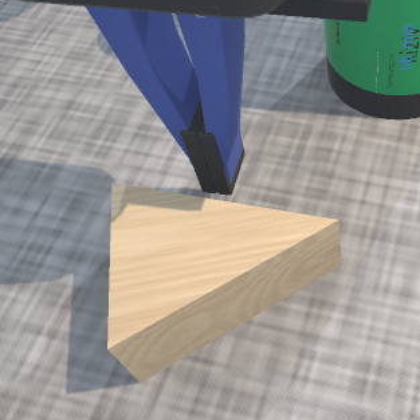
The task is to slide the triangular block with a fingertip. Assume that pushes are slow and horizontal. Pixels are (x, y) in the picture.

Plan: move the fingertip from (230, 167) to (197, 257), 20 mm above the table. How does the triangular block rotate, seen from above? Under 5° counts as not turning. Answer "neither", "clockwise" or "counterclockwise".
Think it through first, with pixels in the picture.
In the picture, it goes mostly down.
The center of mass is at (198, 268). Projected to the push's height, it's at (195, 262).
The push's line passes through the center of mass.
Pushing down, through the center of mass, slides it with almost no turn.
Answer: neither
